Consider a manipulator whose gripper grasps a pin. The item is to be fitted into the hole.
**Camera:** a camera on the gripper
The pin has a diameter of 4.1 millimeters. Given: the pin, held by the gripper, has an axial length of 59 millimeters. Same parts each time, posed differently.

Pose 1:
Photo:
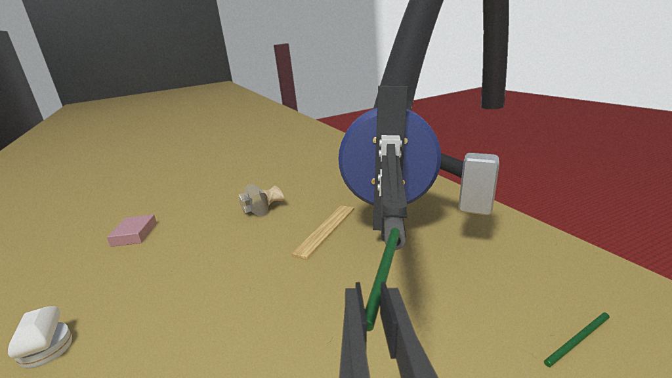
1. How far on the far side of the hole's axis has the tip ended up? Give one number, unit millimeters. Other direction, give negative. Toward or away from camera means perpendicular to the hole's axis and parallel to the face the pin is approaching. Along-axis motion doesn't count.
-5.3
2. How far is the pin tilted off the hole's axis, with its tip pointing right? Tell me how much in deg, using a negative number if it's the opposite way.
10
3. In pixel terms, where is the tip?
(395, 231)
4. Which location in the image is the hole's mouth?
(395, 241)

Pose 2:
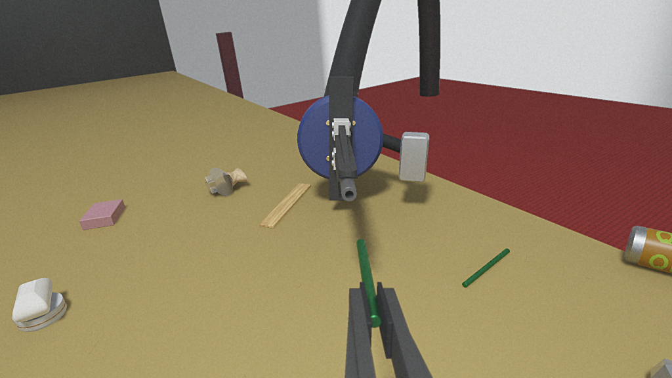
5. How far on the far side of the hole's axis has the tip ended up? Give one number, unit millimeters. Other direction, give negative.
1.1
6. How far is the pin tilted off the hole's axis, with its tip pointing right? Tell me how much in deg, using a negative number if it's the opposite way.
0
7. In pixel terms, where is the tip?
(360, 242)
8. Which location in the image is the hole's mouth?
(349, 194)

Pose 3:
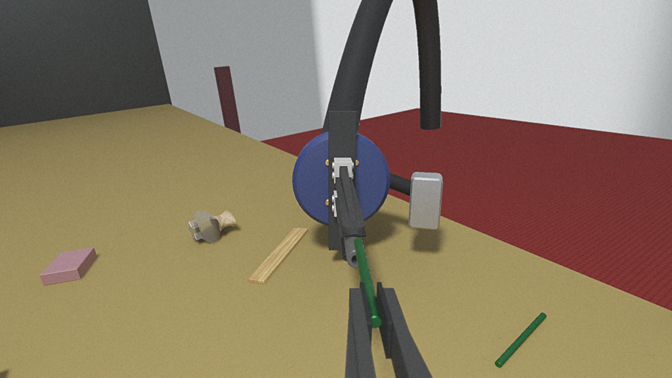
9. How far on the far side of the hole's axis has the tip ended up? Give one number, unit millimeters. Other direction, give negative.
-10.7
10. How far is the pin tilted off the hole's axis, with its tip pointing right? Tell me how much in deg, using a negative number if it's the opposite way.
0
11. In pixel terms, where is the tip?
(358, 241)
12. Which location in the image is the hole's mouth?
(356, 259)

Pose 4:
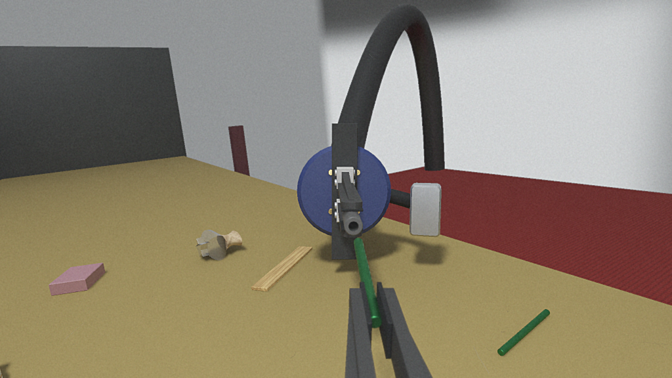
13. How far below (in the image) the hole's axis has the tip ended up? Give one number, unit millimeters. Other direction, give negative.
3.4
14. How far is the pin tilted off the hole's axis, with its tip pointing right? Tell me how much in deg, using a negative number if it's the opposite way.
-1
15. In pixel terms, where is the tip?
(358, 241)
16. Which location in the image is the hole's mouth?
(353, 226)
